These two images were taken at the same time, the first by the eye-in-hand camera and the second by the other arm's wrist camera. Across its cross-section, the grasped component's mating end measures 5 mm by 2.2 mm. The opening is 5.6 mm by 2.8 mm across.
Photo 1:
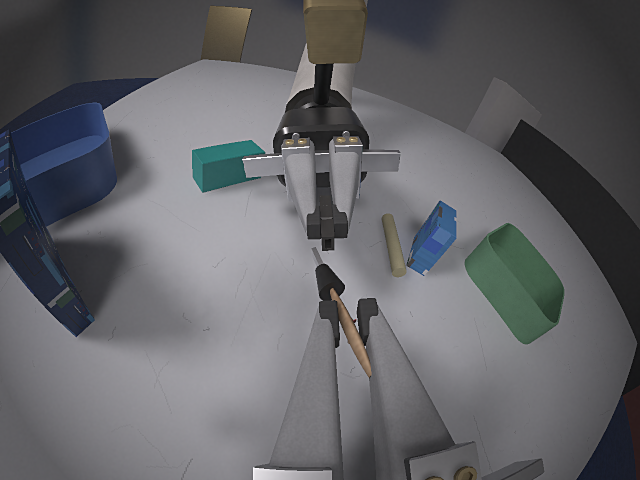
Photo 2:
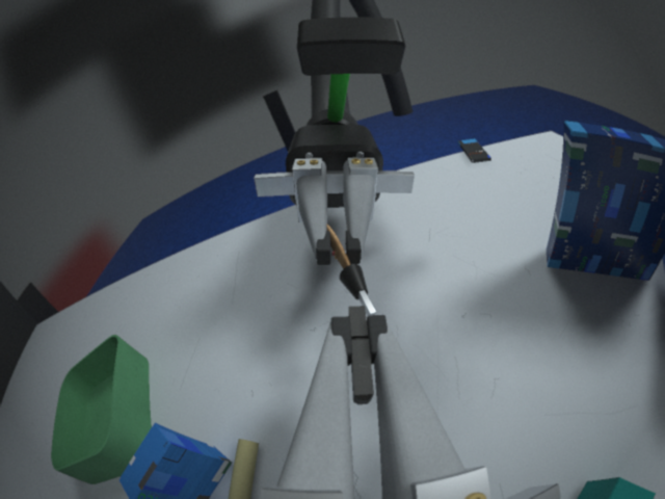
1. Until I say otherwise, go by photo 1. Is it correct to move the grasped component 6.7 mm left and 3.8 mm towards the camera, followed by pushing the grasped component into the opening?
Not yet. That move goes the wrong way. Tilt the grasped component's tail end 17° left, pivoting on its tip. Shift the grasped component 6.7 mm right and 3.8 mm towards the camera. Then push it straight in.

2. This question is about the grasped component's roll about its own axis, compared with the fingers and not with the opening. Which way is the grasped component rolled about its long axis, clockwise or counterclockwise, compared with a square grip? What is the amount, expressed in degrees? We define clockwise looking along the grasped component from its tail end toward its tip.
Unclear from this view: somewhere between 13° clockwise and 17° counterclockwise. I'd look again from closer, or from another side.

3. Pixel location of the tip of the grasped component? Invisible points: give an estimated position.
(313, 251)

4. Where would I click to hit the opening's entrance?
(328, 244)

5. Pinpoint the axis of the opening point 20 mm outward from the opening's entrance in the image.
(330, 278)

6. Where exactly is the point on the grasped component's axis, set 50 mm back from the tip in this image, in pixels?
(358, 347)

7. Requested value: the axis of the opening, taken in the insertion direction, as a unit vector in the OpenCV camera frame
[-0.03, -0.68, 0.73]

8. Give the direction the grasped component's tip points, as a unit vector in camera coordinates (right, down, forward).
[-0.32, -0.64, 0.69]

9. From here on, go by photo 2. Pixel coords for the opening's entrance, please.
(356, 312)

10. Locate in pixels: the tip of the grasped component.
(372, 316)

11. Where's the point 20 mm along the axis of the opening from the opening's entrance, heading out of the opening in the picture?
(352, 274)

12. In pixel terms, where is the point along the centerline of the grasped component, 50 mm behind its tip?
(332, 239)

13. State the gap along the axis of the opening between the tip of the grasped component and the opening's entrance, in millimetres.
0.5 mm

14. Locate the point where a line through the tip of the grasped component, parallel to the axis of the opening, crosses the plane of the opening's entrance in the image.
(372, 317)

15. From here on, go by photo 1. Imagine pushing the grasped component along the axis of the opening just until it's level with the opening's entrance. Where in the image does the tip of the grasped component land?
(313, 250)
